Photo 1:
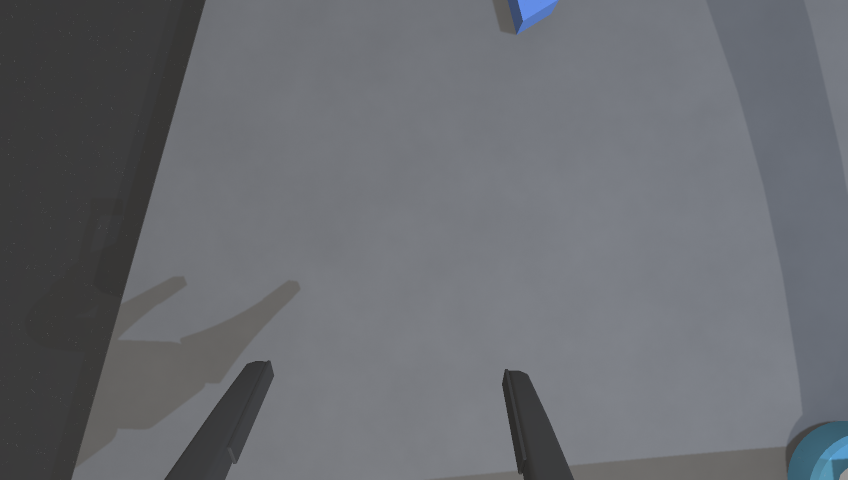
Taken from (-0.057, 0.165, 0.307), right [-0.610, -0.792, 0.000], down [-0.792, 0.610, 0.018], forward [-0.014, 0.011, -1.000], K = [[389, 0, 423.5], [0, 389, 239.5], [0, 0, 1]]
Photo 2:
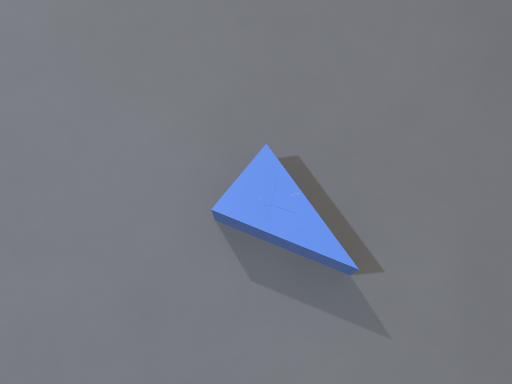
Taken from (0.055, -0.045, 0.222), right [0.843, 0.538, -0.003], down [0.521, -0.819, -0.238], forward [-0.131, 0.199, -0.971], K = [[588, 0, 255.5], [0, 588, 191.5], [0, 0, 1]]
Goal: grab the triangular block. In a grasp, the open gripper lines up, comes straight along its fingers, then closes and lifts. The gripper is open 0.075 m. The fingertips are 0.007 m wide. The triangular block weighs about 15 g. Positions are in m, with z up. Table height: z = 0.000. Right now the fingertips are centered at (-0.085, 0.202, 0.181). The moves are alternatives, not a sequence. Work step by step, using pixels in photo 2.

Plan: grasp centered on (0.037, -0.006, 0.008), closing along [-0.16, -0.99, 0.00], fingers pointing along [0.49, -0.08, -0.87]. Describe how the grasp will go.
Open fingertips: (205, 293) and (339, 144)
Their height above the table: 0.008 m
Way in: clear.
The fingers overlap it by 0.016 m from their tips.
Width at the pads: 0.026 m
Once gripped, the pads press on it about 20° from head-on.
Weight: about 15 g
Center of mass: (277, 212)
The pads can hold that.
Answer: It's held firmly, and lifts cleanly.

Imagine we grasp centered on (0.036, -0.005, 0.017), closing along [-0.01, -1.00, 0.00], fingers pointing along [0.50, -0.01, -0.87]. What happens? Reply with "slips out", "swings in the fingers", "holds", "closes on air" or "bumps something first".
Open fingertips: (213, 296) and (328, 124)
Their height above the table: 0.017 m
Way in: clear.
The fingers overlap it by 0.005 m from their tips.
Width at the pads: 0.024 m
Once gripped, the pads press on it about 20° from head-on.
Weight: about 15 g
Center of mass: (277, 212)
The pads can hold that.
Answer: holds

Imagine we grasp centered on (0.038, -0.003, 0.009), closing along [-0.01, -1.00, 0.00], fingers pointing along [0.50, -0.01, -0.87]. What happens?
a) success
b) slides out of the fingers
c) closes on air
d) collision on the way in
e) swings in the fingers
Open fingertips: (222, 295) and (333, 128)
Their height above the table: 0.009 m
Way in: clear.
The fingers overlap it by 0.014 m from their tips.
Width at the pads: 0.026 m
Once gripped, the pads press on it about 20° from head-on.
Weight: about 15 g
Center of mass: (277, 212)
The pads can hold that.
Answer: a

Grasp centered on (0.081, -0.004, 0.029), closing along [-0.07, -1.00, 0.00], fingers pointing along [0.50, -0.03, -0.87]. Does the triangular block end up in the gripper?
Open fingertips: (327, 366) and (453, 180)
Their height above the table: 0.029 m
Way in: clear.
Between the pads: nothing. They close 0.014 m to the side of it.
Answer: No.

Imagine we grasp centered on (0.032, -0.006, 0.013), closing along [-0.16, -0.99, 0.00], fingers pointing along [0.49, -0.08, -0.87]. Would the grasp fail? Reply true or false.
Open fingertips: (191, 285) and (328, 134)
Their height above the table: 0.013 m
Way in: clear.
The fingers overlap it by 0.010 m from their tips.
Width at the pads: 0.027 m
Once gripped, the pads press on it about 20° from head-on.
Weight: about 15 g
Center of mass: (277, 212)
The pads can hold that.
Answer: false

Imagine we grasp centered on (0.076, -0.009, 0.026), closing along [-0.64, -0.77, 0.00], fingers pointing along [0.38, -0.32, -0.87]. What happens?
Open fingertips: (261, 310) and (474, 241)
Their height above the table: 0.026 m
Way in: clear.
Between the pads: nothing. They close 0.009 m to the side of it.
Answer: The fingers miss it, and close on air.

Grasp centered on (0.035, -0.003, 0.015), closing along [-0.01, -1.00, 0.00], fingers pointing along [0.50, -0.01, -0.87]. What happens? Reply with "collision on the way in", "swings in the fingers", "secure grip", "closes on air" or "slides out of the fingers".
Open fingertips: (215, 291) and (328, 121)
Their height above the table: 0.015 m
Way in: clear.
The fingers overlap it by 0.008 m from their tips.
Width at the pads: 0.026 m
Once gripped, the pads press on it about 20° from head-on.
Weight: about 15 g
Center of mass: (277, 212)
The pads can hold that.
Answer: secure grip
